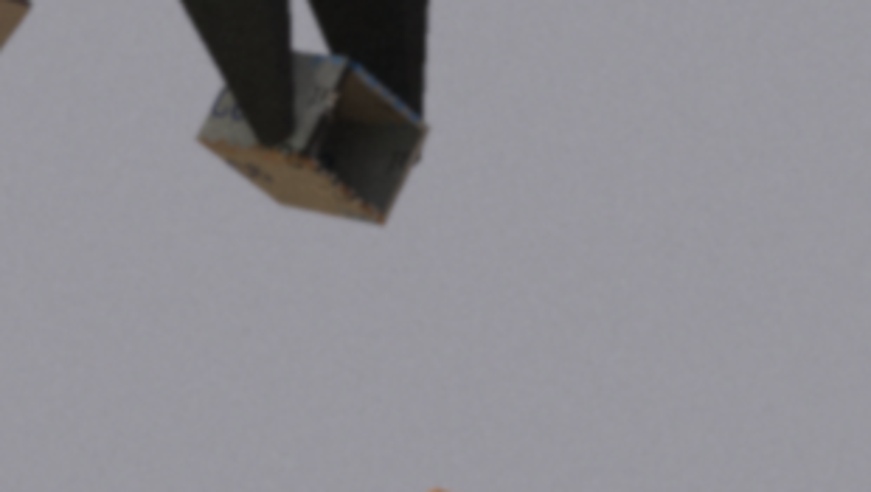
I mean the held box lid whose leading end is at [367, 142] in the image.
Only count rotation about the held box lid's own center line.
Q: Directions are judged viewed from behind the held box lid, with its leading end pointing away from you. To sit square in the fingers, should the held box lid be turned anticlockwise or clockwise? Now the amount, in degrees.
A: Clockwise, 20°
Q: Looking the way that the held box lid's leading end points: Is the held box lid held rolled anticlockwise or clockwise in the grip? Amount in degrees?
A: Anticlockwise, 20°
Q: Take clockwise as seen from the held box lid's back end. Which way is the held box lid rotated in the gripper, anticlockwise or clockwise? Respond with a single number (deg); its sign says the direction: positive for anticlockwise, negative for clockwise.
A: 20
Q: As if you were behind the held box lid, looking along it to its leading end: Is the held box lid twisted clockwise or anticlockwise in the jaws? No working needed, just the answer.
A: Anticlockwise
